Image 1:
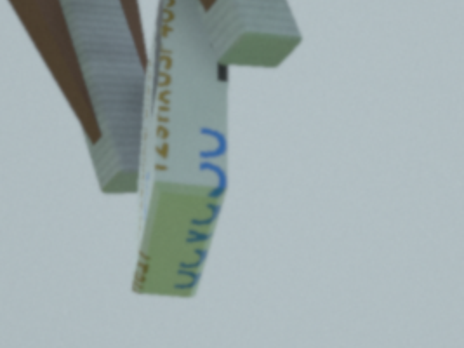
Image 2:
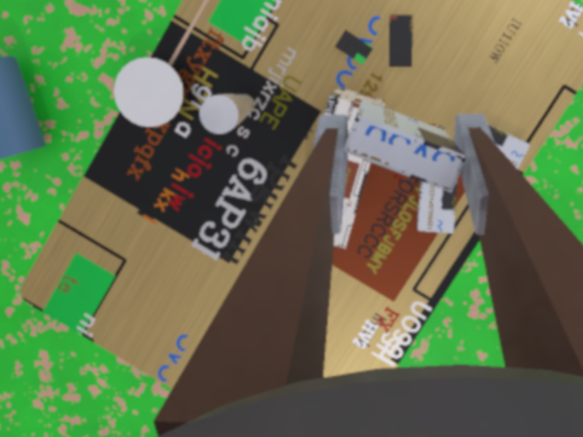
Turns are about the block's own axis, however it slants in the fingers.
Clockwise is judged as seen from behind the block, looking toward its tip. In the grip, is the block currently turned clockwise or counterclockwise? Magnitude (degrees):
Clockwise, 21.4°

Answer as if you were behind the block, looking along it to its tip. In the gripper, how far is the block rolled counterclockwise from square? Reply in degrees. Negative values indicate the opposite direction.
-21.4

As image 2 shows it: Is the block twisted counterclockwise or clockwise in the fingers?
Clockwise

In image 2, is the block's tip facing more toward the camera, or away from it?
Away
